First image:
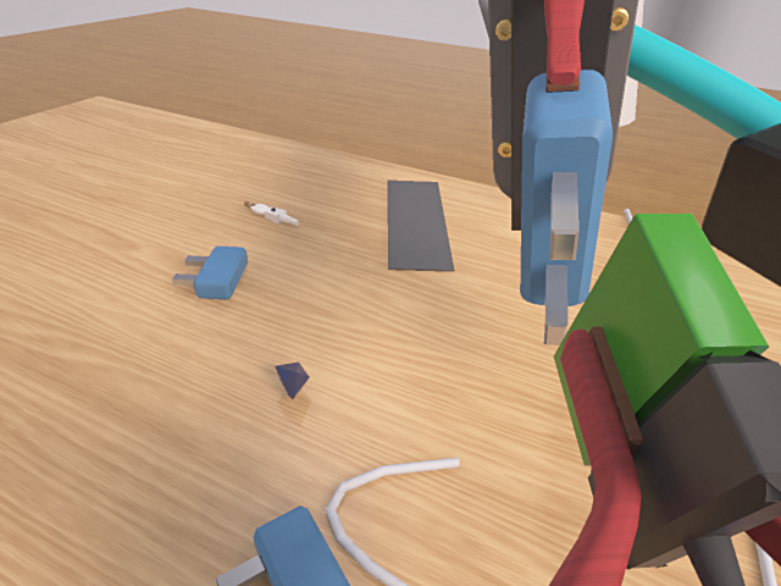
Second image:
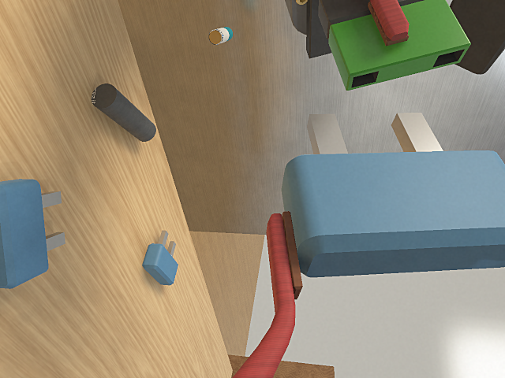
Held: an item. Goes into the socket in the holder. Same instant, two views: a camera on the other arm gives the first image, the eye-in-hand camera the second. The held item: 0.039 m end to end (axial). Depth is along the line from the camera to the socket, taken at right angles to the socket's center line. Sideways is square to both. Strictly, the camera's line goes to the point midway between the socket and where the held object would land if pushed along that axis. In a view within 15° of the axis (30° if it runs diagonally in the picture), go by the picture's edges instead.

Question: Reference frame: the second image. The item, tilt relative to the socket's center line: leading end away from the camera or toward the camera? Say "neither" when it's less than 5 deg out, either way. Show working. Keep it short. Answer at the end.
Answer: If it were straight, the item would be seen about 62° from end-on
It's seen about 46° from end-on
Its rear end leans 62 - 46 = 16° toward the camera, so its leading end points away from the camera
Final answer: Away
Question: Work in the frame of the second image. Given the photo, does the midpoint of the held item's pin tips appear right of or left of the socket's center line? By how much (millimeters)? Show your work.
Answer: Leading end at (363, 118), socket at (406, 69)
Gap along the axis ≈ 11.5 mm
Pushed straight in, it lands at (349, 82)
Its miss has a component of 57.5 px left
Scale that way ≈ 4.21 px/mm
Offset = 57.5 / 4.21 = 13.7 mm
Final answer: 13.7 mm left
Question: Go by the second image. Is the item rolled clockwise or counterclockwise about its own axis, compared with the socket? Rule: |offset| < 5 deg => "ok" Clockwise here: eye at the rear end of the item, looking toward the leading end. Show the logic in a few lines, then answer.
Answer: Across its leading end, its midline runs from (307, 119) to (417, 117)
Matched to the socket, that would run from (307, 128) to (421, 107)
So it's rolled about 13° clockwise
Final answer: Clockwise
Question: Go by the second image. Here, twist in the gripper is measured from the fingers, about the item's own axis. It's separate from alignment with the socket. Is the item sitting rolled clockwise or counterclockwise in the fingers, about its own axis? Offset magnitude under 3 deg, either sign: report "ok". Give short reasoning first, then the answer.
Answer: Across its leading end, its midline runs from (307, 119) to (417, 117)
Square in the fingers, that would run from (307, 119) to (417, 117)
So it's rolled about 0°
Final answer: ok
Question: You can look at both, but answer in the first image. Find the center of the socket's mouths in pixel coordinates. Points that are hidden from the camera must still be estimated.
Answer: (610, 295)
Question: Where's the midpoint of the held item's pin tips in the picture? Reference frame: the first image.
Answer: (559, 295)
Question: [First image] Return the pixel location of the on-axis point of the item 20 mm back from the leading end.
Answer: (559, 222)
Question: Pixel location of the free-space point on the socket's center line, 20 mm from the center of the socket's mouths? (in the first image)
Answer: (571, 195)
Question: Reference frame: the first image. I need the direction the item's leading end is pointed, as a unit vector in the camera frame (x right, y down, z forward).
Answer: [-0.21, 0.72, -0.66]
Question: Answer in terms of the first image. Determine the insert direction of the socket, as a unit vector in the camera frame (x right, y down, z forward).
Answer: [0.06, 0.79, -0.60]
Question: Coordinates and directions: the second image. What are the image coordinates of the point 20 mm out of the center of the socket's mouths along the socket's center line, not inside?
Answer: (436, 133)
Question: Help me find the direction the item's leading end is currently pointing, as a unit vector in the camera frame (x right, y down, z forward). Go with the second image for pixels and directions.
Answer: [-0.07, -0.80, 0.60]
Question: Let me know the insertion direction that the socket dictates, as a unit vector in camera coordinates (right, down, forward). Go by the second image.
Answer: [-0.19, -0.91, 0.37]
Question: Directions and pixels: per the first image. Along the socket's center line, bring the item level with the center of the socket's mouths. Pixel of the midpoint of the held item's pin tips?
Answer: (577, 353)
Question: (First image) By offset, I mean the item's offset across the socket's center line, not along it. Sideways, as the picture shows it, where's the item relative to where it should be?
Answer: Too far left
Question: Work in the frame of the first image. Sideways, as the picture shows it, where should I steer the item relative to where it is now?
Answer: Further right
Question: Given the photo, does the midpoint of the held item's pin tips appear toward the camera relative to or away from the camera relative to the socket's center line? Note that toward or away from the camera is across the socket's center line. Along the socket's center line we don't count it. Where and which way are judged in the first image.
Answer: Away
